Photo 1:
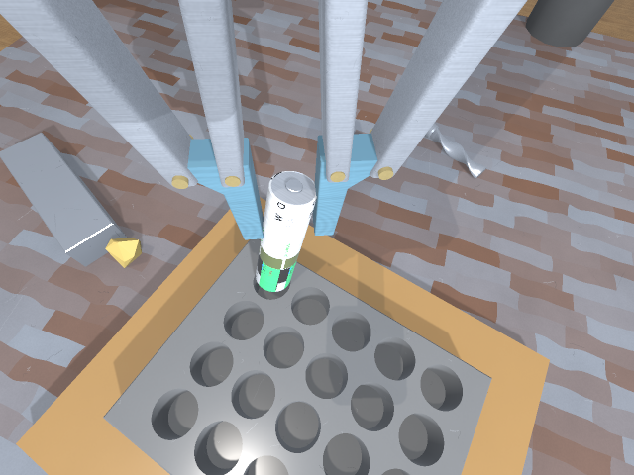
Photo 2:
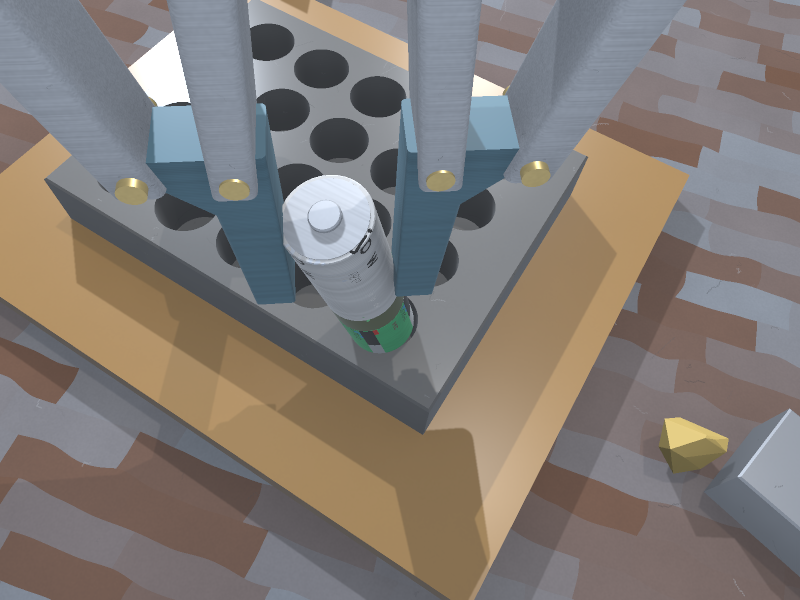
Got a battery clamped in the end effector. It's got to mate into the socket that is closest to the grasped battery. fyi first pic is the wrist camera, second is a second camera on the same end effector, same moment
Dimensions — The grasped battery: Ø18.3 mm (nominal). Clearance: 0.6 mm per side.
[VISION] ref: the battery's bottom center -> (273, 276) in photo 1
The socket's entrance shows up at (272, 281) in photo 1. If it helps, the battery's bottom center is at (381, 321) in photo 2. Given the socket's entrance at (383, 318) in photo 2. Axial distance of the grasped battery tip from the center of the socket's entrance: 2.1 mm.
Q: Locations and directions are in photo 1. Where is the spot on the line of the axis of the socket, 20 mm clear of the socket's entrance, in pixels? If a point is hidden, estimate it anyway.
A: (268, 266)

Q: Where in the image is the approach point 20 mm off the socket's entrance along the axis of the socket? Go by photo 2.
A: (385, 283)

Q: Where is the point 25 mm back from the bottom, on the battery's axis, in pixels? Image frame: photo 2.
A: (365, 291)

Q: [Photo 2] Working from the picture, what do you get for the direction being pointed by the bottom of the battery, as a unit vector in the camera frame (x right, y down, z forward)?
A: [0.13, 0.32, 0.94]

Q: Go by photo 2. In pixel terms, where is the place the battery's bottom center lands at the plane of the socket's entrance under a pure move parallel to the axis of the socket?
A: (381, 325)

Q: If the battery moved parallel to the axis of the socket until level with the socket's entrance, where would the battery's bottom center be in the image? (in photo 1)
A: (273, 277)

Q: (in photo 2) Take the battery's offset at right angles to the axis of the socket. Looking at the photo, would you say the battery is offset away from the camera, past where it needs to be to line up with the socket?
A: No

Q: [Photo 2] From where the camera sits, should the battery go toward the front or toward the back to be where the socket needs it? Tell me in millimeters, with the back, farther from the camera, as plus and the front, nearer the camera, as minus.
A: +2.1 mm

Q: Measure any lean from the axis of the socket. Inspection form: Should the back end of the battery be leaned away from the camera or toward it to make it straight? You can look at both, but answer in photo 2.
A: The back end should be leaned 9° away from the camera.

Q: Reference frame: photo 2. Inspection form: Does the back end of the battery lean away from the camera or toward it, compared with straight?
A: The back end leans 9° toward the camera.

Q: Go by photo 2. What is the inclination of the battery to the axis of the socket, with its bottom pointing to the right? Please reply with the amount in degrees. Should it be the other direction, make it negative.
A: 10

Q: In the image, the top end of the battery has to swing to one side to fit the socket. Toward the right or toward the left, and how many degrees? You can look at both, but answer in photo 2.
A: Toward the right, 10°

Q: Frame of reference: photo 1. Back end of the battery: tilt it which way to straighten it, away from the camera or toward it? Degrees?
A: Toward the camera, 6°

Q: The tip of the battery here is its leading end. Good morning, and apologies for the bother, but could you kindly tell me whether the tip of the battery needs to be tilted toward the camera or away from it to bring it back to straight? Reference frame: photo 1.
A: Away
